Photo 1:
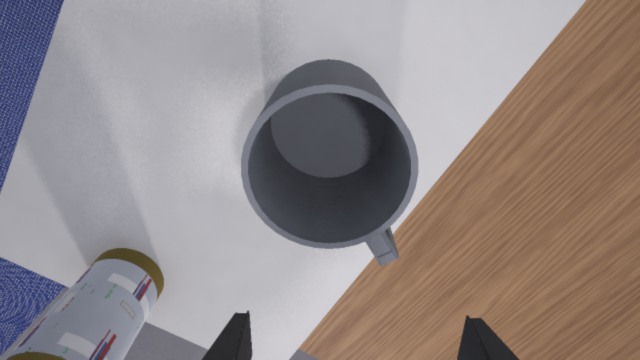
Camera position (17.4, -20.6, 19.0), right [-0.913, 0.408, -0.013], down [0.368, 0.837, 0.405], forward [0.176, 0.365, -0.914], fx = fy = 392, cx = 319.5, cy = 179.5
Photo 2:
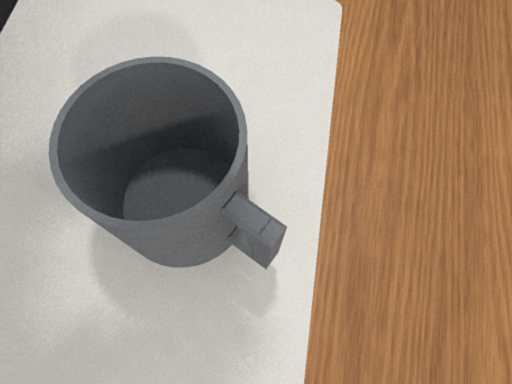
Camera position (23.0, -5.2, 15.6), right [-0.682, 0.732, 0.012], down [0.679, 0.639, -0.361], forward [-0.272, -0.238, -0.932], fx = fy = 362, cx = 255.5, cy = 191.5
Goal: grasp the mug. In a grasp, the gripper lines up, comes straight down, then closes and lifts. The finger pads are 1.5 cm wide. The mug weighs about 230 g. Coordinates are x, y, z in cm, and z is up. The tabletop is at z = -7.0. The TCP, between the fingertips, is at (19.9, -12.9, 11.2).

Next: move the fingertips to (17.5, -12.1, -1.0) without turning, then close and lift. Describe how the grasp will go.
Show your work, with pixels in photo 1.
Open fingertips: (336, 160) and (439, 162)
Their height above the table: 6.0 cm
Way in: clear.
The fingers overlap it by 2.9 cm from their tips.
Width at the pads: 0.4 cm
Once gripped, the pads press on it about 10° from head-on.
Weight: about 230 g
Center of mass: (333, 148), 3.7 cm horizontally from the middle of where it's gripped
The pads can hold that.
Answer: It's held firmly, and lifts cleanly.

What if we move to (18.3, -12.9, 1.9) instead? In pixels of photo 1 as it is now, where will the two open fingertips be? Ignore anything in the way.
(315, 174) and (433, 176)

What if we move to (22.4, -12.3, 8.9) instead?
(207, 315) and (373, 319)

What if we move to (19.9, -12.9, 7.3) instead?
(269, 250) and (426, 253)
